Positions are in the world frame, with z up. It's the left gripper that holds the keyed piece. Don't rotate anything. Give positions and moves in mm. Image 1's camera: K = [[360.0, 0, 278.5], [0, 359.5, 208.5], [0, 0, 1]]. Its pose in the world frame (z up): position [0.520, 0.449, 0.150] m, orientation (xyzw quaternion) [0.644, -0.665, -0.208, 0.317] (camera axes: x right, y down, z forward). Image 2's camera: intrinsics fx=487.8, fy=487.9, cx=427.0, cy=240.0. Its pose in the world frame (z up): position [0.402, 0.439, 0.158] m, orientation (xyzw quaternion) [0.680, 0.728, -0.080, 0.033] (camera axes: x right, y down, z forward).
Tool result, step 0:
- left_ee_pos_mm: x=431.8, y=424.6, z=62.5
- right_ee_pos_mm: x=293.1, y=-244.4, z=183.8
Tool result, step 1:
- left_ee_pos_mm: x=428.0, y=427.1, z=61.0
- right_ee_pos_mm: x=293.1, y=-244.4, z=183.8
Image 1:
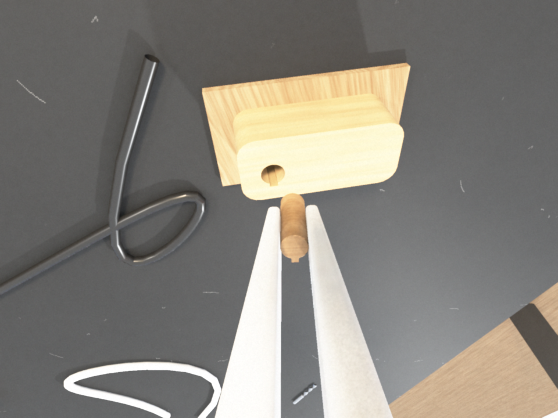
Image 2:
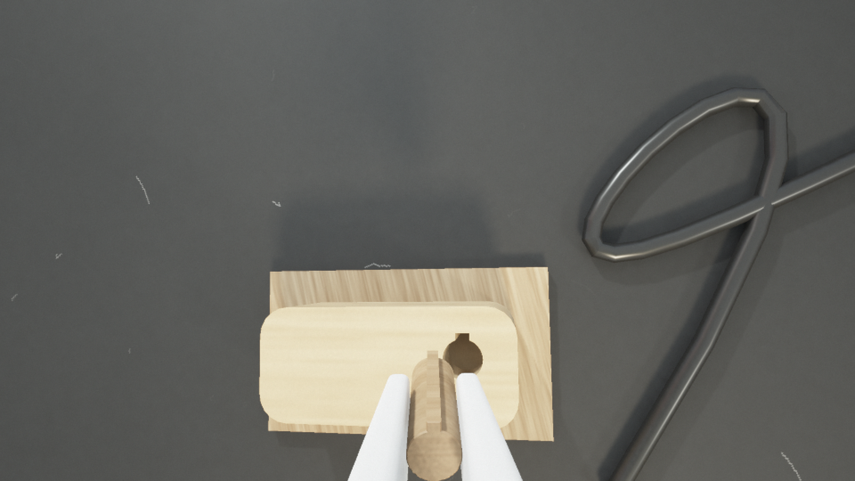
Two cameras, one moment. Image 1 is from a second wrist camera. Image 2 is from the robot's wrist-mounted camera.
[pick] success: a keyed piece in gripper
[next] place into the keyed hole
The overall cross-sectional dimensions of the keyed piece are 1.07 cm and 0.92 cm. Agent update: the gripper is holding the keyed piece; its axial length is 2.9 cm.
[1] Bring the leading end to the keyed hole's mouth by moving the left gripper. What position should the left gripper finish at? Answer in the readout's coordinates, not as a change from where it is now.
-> x=427.1, y=431.9, z=41.1
